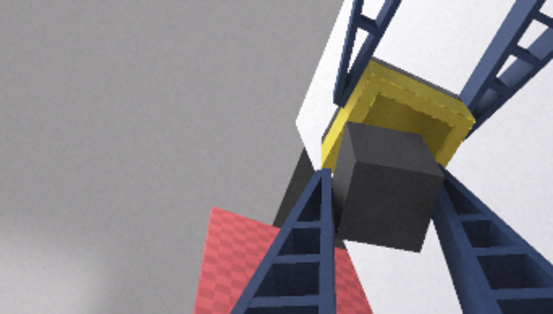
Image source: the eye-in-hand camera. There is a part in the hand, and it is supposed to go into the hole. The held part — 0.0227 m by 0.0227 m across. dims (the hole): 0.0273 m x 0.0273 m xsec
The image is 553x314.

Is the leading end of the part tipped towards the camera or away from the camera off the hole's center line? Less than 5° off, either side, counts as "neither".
neither
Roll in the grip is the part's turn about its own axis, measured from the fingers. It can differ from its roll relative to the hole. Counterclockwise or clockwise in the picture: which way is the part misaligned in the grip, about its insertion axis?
clockwise
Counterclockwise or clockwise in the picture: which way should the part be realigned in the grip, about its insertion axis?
counterclockwise
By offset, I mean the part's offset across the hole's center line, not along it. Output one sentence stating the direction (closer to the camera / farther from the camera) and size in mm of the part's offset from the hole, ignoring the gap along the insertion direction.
The part is 4 mm closer to the camera.
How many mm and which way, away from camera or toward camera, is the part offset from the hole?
4 mm toward the camera.
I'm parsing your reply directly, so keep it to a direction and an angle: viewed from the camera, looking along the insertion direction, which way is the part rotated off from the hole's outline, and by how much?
counterclockwise 13°
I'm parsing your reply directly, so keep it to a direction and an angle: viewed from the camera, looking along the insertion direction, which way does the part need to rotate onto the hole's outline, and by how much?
clockwise 13°
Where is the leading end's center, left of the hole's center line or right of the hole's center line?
left
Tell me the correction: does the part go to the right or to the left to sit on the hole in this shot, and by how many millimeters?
To the right, 8 millimeters
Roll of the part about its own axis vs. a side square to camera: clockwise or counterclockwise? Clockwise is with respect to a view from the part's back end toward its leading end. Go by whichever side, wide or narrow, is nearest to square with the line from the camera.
clockwise
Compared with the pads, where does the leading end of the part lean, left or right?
left
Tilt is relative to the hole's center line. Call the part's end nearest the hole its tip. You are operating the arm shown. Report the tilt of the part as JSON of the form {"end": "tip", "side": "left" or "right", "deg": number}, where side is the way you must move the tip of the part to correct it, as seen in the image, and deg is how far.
{"end": "tip", "side": "right", "deg": 3}
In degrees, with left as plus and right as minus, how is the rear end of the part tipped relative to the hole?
-3°
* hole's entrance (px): (396, 145)
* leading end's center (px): (374, 161)
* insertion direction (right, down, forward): [0.05, -0.35, 0.94]
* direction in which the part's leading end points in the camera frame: [0.00, -0.31, 0.95]
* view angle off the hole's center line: 27°
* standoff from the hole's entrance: 15 mm
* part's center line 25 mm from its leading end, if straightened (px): (383, 207)
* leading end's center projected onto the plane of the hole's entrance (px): (370, 140)
